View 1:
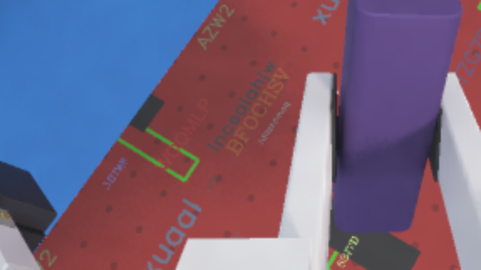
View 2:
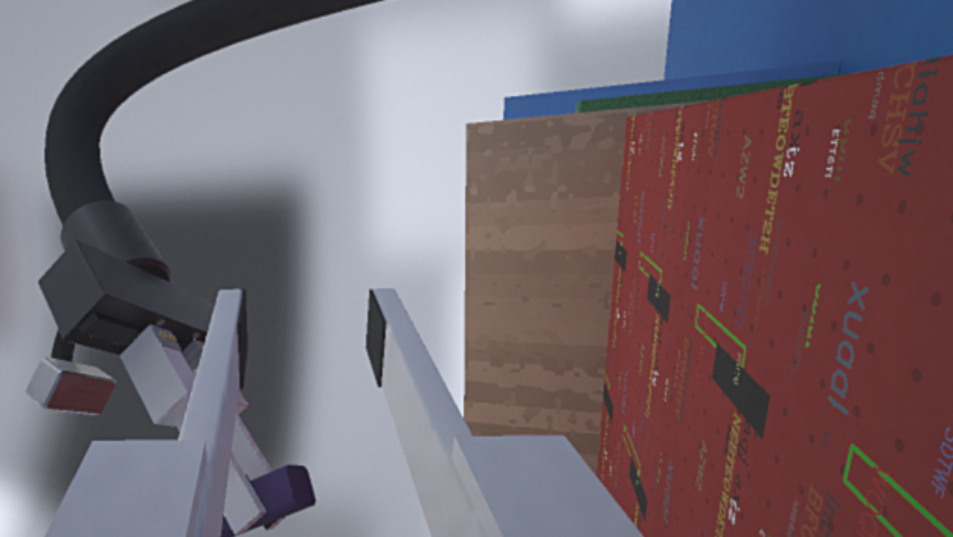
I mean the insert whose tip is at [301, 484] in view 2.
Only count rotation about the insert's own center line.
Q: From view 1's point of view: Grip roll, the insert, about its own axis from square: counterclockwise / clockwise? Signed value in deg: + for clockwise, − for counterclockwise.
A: -3
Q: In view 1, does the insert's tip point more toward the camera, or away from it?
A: away
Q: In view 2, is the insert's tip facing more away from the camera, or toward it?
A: toward
